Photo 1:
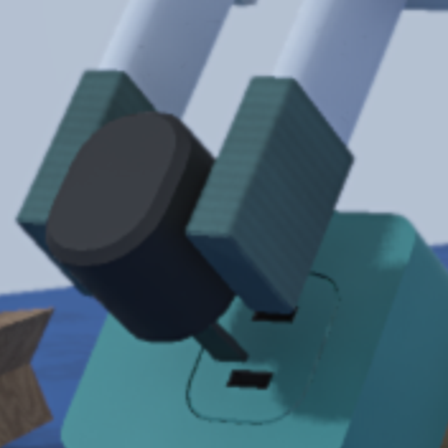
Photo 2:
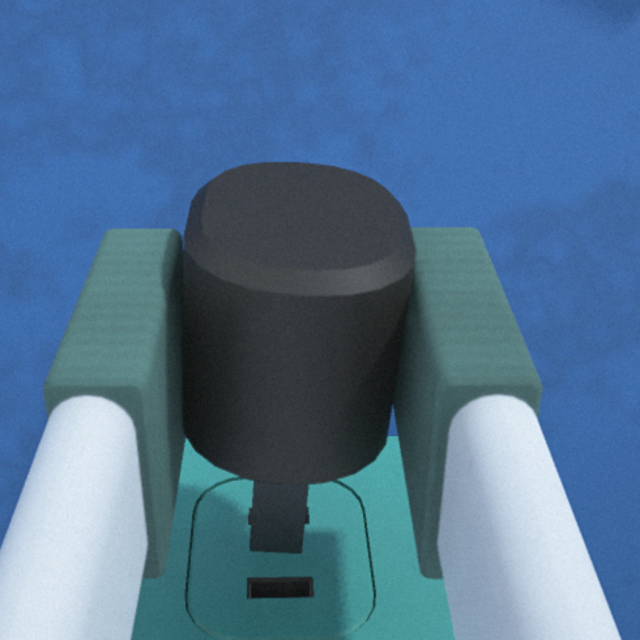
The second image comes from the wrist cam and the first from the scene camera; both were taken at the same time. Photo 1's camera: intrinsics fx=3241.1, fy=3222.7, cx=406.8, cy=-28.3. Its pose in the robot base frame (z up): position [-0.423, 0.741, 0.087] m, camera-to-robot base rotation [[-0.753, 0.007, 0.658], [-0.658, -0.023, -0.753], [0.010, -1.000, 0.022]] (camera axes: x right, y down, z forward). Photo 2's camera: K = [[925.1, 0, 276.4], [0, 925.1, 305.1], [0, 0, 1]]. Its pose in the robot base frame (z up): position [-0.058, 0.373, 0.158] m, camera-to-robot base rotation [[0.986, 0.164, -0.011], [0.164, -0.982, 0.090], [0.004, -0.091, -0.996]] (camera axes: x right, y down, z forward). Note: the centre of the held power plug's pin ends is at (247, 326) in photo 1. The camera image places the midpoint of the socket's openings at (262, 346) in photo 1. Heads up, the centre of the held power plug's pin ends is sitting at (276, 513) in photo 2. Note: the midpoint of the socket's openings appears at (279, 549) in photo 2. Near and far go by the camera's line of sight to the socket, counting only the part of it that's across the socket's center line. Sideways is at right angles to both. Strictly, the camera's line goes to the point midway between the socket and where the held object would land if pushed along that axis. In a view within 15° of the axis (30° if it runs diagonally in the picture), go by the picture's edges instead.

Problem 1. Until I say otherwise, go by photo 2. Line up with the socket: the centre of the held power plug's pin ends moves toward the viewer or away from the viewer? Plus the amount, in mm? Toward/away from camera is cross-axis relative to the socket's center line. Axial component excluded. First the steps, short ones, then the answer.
Photo 2: tip at (276, 513), socket at (279, 549)
Photo 1: tip at (247, 326), socket at (262, 346)
Let g be the gap along the axis, d the offset away from photo 2's camera, and s the offset to the right in photo 2
s ≈ -0.4 mm
In photo 2 it looks 4.5 mm out along the axis: 0.71 g + 0.71 d = 4.5
In photo 1 it looks 4.1 mm out along the axis: 0.68 g - 0.43 d + 0.59 s = 4.1
Solving: g = 6.4 mm, d = 0.0 mm
Answer: 0.0 mm
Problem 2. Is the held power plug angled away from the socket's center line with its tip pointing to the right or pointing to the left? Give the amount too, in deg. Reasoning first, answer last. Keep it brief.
Tip at (276, 513)
30 mm back along its center line: (292, 309)
If it were straight, that would be at (273, 307)
The difference has a component of 19.8 px to the right
At about 9.13 px/mm, that's 19.8 / 9.13 = 2.2 mm
Its rear end leans asin(2.2 / 30) = 4° that way, so its tip points to the left
Answer: Left, 4 degrees
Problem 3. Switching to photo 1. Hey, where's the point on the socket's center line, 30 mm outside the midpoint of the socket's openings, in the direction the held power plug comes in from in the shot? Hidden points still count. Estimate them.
(178, 248)
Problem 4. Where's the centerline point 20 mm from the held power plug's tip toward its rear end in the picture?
(184, 259)
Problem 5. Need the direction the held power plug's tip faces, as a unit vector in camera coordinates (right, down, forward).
[0.47, 0.61, 0.64]
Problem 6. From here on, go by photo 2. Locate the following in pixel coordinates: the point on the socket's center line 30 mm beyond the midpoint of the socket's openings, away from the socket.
(277, 355)
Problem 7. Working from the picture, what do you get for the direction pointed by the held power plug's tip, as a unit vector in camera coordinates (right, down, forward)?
[-0.06, 0.86, 0.51]
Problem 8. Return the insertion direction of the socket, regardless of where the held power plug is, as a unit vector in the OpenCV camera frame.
[0.01, 0.87, 0.50]
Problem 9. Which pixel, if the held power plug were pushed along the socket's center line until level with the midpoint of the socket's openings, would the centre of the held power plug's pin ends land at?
(276, 550)
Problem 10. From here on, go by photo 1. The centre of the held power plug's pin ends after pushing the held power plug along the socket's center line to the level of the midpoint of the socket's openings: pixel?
(264, 346)
